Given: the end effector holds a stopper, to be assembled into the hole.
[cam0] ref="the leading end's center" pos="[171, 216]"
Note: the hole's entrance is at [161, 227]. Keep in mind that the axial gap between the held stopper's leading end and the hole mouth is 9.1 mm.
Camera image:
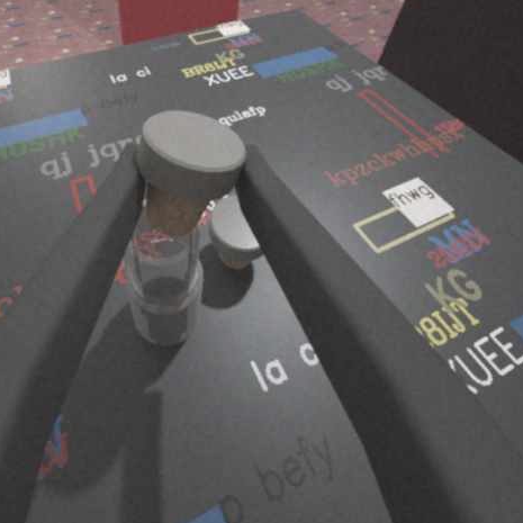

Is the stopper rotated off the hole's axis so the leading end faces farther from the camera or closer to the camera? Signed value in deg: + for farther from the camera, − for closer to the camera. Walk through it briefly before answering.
Leading end at [171, 216]
30 mm back along its center line: [190, 154]
If it were straight, that would be at [169, 166]
The difference has a component of 14.2 px farther from the camera
At about 2.22 px/mm, that's 14.2 / 2.22 = 6.4 mm
Its top leans asin(6.4 / 30) = 12° that way, so its leading end points closer to the camera
Answer: -12
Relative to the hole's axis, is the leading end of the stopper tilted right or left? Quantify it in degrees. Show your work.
Leading end at [171, 216]
30 mm back along its center line: [190, 154]
If it were straight, that would be at [169, 166]
The difference has a component of 21.4 px right
At about 2.94 px/mm, that's 21.4 / 2.94 = 7.3 mm
Its top leans asin(7.3 / 30) = 14° that way, so its leading end points left
Answer: left, 14 deg
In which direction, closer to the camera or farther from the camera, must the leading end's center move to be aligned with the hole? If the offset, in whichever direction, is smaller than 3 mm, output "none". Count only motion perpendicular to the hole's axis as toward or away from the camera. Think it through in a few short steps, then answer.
Leading end at [171, 216], hole at [161, 227]
Gap along the axis ≈ 9.1 mm
Pushed straight in, it lands at [171, 229]
Its miss has a component of 1.8 px closer to the camera
Scale that way ≈ 2.19 px/mm
Offset = 1.8 / 2.19 = 0.8 mm
Answer: none
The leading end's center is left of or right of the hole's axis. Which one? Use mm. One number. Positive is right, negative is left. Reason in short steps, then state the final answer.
Leading end at [171, 216], hole at [161, 227]
Gap along the axis ≈ 9.1 mm
Pushed straight in, it lands at [171, 229]
Its miss has a component of 9.5 px right
Scale that way ≈ 2.47 px/mm
Offset = 9.5 / 2.47 = 3.8 mm
Answer: +3.8
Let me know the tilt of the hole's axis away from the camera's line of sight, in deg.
31 deg
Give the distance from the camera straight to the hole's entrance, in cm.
15.5 cm
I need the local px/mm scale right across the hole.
2.5
